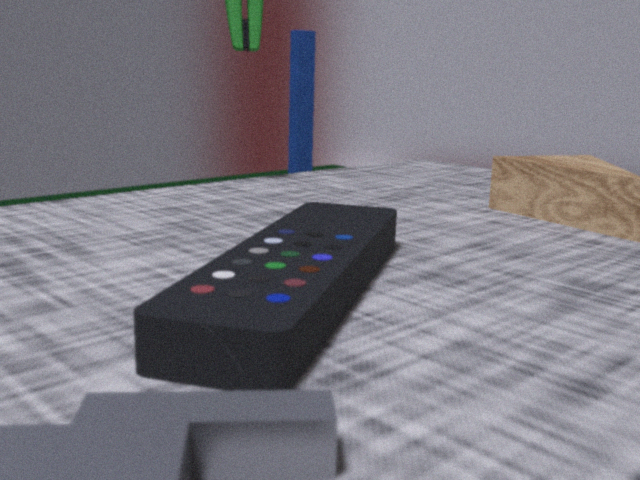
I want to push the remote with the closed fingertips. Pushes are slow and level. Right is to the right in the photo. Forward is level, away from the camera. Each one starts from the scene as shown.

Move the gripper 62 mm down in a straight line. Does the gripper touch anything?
No.

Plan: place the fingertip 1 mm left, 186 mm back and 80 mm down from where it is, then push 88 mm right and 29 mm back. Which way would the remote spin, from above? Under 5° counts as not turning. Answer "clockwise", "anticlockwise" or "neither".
clockwise

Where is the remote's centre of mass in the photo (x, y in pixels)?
(299, 269)

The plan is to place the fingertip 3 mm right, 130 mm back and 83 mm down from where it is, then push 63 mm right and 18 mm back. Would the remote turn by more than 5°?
Yes

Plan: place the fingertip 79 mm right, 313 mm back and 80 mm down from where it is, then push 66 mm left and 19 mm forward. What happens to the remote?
It slides, and turns clockwise by about 20° (seen from above).

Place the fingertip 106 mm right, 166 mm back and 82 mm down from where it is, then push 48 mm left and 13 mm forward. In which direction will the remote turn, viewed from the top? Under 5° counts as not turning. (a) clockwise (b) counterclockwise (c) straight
b

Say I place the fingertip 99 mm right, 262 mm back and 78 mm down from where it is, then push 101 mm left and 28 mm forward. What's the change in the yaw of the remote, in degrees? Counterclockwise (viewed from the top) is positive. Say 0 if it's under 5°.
-44

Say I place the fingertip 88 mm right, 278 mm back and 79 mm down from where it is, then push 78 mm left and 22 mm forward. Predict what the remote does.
It slides, and turns clockwise by about 35° (seen from above).

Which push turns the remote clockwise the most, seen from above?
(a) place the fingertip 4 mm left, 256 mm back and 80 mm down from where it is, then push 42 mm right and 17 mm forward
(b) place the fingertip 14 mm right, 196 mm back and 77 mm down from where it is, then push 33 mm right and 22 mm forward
(b)
